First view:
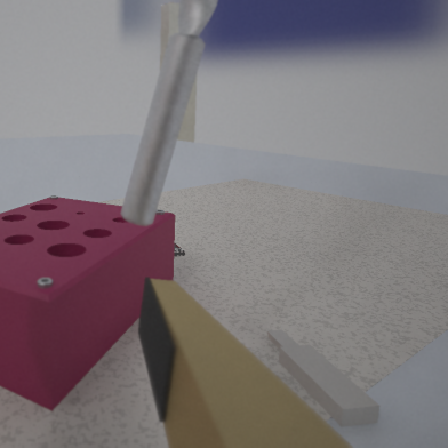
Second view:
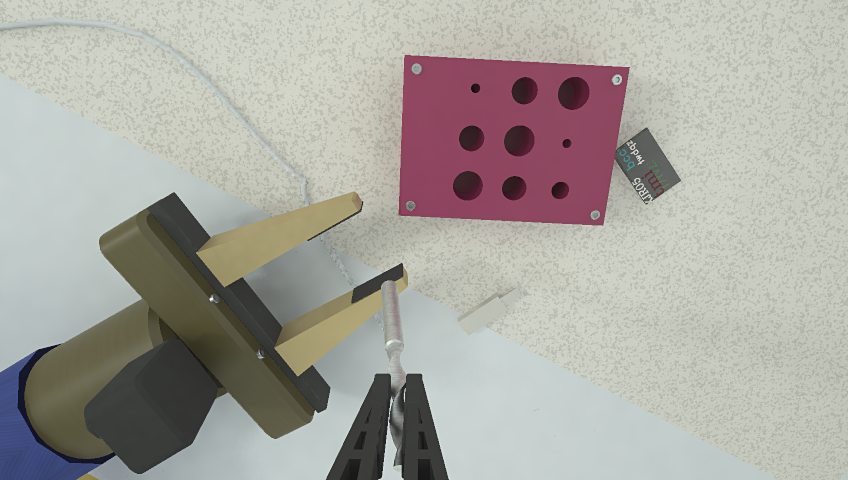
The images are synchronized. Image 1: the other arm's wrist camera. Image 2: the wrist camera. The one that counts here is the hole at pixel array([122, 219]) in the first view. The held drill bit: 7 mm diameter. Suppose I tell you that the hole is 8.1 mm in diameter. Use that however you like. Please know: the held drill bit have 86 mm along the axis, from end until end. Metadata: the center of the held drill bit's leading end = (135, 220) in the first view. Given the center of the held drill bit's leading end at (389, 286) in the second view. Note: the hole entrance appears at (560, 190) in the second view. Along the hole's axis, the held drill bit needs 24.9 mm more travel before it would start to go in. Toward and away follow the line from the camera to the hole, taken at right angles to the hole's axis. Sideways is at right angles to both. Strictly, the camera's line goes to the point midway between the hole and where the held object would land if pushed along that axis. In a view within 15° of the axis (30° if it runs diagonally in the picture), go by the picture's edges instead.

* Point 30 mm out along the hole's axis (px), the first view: (122, 150)
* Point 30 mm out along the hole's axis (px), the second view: (581, 204)
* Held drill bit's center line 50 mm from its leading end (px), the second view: (396, 371)
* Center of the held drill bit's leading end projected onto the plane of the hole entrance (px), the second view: (392, 266)
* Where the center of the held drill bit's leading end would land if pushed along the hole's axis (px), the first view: (134, 328)
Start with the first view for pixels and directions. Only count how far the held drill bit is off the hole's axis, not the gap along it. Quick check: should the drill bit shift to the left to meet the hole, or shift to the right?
It should shift to the left.
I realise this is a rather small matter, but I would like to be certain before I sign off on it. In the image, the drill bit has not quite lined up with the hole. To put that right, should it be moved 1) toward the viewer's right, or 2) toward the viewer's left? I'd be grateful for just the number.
2
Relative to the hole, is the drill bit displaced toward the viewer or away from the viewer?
Toward the viewer
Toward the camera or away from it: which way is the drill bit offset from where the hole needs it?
Toward
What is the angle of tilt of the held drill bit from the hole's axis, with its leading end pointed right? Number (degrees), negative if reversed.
-15
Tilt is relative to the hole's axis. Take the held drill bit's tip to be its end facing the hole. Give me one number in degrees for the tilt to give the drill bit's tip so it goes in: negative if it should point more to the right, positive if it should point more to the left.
-15°
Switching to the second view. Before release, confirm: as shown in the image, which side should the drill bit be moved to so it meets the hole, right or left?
Right
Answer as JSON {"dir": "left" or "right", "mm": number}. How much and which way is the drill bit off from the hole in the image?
{"dir": "left", "mm": 85.8}
